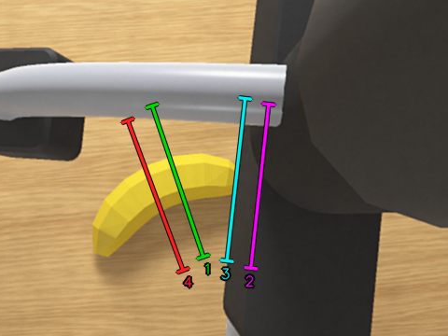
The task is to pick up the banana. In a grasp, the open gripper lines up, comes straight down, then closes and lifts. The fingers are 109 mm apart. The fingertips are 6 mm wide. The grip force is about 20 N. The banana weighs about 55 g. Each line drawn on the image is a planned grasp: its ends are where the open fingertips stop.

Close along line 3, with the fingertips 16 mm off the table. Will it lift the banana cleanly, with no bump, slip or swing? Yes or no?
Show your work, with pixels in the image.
Open fingertips: [226, 260] and [245, 98]
Way in: clear.
The fingers overlap it by 3 mm from their tips.
They meet a corner or a slope.
That's too steep for friction to hold.
Answer: No
